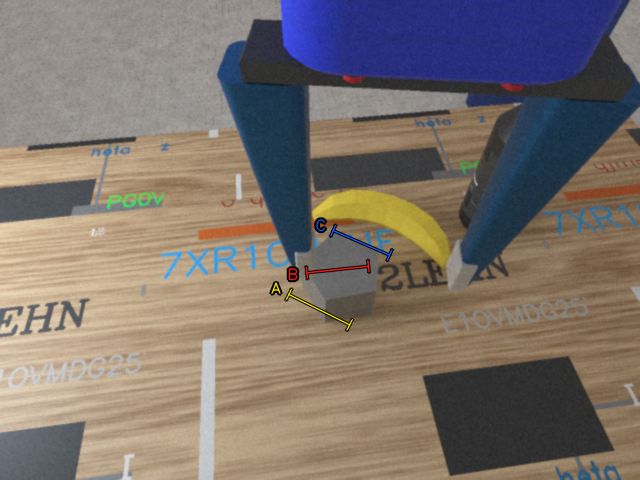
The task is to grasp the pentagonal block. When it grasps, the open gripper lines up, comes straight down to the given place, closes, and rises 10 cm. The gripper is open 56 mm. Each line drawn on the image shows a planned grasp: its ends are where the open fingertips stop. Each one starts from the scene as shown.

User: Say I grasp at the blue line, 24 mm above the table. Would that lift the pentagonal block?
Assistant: No.

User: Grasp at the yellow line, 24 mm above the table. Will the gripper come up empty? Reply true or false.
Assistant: true
